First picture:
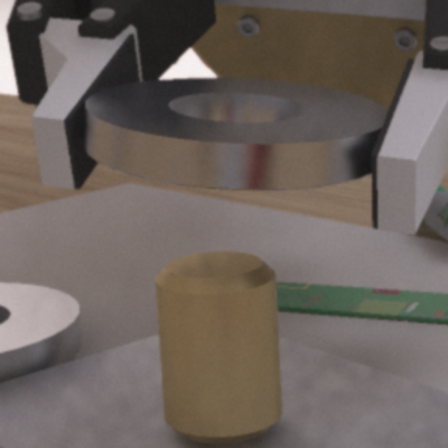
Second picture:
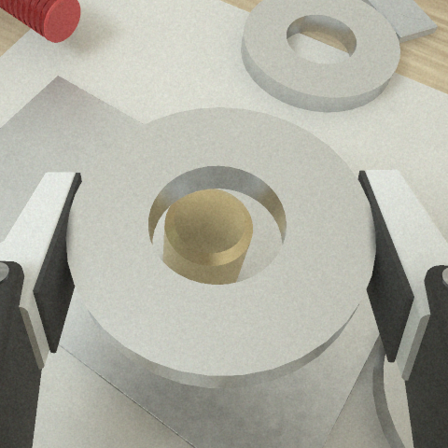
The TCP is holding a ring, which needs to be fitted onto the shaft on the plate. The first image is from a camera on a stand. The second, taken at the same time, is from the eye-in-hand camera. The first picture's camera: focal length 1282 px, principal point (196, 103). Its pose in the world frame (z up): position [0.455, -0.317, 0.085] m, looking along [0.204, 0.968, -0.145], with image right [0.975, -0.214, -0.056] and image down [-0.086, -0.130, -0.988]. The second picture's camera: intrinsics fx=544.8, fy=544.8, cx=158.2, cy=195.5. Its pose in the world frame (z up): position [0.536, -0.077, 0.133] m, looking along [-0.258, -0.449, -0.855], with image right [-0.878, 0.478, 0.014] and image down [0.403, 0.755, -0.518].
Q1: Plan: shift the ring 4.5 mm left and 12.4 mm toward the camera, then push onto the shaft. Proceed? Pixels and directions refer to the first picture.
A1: Not yet. Tilt the ring's rear end 5 degrees left and 4 degrees away from the camera, pivoting on its lower end. Then make that move, and push it straight on.
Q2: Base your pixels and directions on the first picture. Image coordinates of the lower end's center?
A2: (235, 148)
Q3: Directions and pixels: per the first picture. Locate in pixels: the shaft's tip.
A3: (214, 264)
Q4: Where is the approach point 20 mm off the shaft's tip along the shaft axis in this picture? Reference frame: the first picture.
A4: (207, 141)
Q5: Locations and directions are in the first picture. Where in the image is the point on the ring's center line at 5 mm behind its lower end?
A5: (236, 119)
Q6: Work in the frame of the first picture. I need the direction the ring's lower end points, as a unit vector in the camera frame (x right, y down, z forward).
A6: [-0.03, 0.98, 0.21]
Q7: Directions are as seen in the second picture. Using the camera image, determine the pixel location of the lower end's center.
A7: (216, 241)
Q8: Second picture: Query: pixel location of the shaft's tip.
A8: (209, 220)
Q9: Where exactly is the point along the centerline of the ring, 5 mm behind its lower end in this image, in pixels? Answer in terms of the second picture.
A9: (216, 227)
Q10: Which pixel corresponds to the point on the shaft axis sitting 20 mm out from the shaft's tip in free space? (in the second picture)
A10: (219, 169)
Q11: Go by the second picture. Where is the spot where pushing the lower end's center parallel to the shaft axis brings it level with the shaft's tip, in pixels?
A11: (208, 277)
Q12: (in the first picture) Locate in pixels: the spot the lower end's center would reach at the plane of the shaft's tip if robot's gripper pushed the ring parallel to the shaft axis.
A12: (240, 243)
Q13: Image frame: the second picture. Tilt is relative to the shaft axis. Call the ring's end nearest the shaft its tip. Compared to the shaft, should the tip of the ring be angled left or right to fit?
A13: Left.
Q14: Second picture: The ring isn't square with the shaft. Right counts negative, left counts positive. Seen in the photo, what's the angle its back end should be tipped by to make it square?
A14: -6°
